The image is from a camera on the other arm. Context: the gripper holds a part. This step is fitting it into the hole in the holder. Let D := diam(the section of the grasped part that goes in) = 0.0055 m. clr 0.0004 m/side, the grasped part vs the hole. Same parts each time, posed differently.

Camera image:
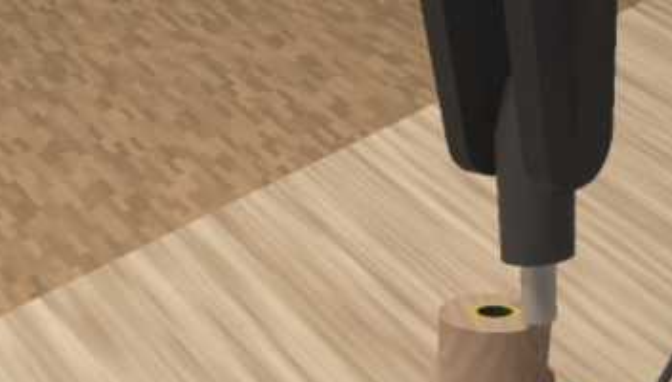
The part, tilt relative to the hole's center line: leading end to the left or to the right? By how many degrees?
right, 6°

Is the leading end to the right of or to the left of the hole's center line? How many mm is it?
right, 7.5 mm

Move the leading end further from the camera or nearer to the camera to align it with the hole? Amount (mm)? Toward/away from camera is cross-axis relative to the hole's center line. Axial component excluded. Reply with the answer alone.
further, 7.4 mm

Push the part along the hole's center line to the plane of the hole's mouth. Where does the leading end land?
(539, 328)

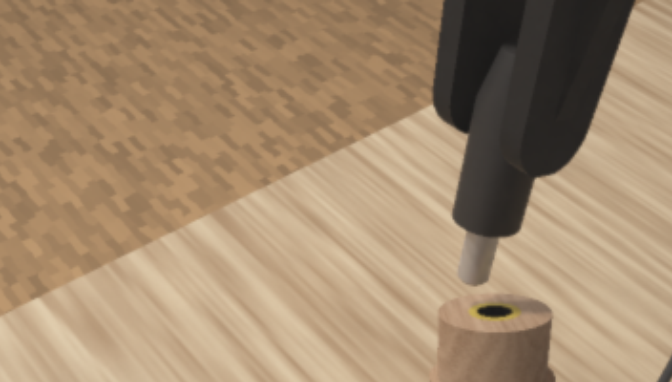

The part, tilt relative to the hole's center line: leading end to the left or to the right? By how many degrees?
left, 11°

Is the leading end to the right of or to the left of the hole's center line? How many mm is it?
left, 4.1 mm

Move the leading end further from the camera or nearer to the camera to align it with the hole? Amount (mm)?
nearer, 1.0 mm

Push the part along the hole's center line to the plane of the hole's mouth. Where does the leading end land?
(470, 309)

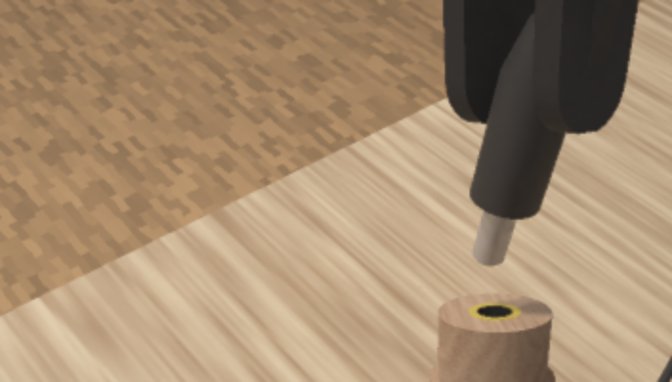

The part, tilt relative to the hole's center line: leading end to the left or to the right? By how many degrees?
left, 13°

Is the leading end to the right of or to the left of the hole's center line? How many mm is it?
left, 1.7 mm

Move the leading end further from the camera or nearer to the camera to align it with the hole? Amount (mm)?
further, 0.4 mm

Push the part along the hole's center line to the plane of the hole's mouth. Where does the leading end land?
(484, 312)

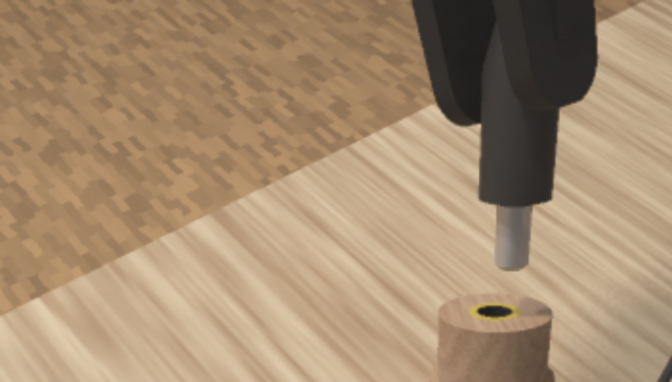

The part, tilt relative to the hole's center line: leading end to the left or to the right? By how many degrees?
0°

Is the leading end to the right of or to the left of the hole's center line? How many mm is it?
right, 2.3 mm

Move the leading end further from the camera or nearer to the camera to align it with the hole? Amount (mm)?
further, 3.0 mm

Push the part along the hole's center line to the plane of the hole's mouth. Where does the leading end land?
(508, 317)

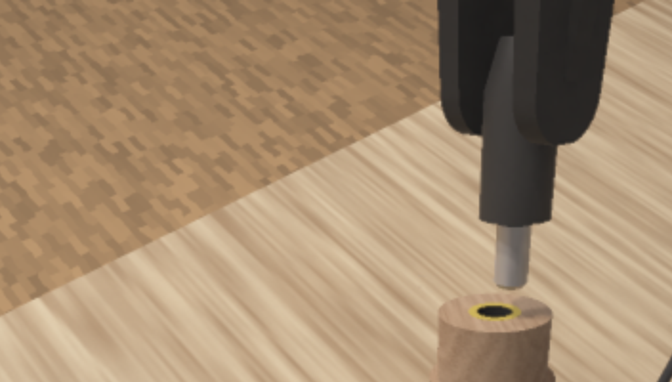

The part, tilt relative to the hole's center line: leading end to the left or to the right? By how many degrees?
0°

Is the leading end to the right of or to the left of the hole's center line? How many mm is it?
right, 2.4 mm

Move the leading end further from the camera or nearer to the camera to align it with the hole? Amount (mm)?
further, 2.7 mm

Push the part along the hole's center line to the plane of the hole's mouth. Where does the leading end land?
(508, 317)

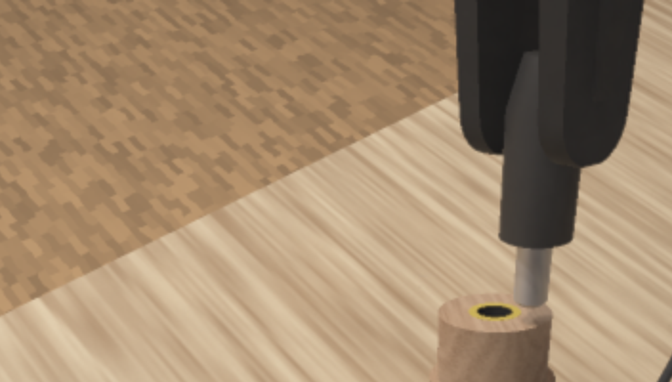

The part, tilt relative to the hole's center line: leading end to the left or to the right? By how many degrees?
left, 1°

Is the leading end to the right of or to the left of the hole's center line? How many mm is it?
right, 5.7 mm

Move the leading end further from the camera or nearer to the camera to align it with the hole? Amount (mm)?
further, 5.2 mm

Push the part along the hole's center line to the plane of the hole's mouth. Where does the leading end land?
(528, 323)

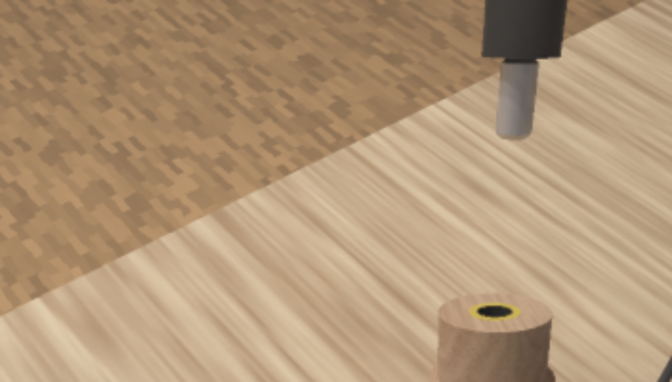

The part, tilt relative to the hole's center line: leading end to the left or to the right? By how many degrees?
left, 3°

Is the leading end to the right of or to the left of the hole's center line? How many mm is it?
right, 1.5 mm

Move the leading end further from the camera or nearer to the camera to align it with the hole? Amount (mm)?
further, 0.9 mm

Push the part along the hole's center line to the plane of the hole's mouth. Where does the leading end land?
(503, 313)

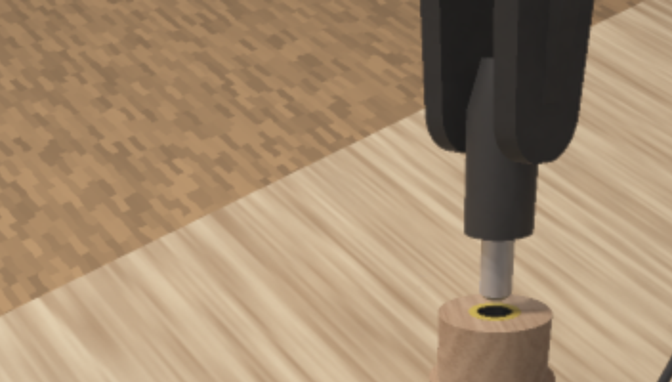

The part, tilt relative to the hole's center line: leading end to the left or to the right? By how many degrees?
0°

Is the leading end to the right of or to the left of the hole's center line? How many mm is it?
0.0 mm

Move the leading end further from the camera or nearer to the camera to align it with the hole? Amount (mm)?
0.0 mm

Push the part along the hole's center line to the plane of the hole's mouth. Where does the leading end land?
(494, 311)
